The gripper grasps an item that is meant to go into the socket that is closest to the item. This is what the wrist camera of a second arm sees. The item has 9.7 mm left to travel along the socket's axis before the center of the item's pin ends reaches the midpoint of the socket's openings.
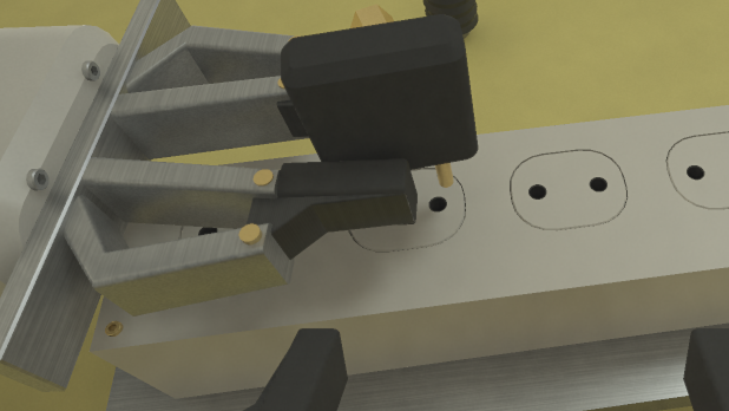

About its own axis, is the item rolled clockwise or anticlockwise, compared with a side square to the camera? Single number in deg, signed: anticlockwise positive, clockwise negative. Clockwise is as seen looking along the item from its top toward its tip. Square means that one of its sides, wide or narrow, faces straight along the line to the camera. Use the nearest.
-6.8
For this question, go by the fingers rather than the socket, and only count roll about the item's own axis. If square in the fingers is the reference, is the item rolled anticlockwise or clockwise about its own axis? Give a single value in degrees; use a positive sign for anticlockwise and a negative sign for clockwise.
10.4
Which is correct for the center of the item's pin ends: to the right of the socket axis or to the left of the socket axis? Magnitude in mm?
Right, 3.9 mm
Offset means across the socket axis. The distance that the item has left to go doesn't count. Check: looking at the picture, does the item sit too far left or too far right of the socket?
Too far right
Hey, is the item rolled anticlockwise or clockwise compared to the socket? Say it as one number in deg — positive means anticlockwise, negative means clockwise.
4.5
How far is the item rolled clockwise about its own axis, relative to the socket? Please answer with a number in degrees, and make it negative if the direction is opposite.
-4.5
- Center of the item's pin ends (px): (414, 188)
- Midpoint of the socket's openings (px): (406, 208)
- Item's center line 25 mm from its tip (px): (397, 133)
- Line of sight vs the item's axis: 36.0°
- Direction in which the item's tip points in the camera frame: [0.02, 0.54, 0.84]
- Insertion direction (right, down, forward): [0.02, 0.54, 0.84]
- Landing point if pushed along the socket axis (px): (419, 206)
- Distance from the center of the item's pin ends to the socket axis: 3.9 mm
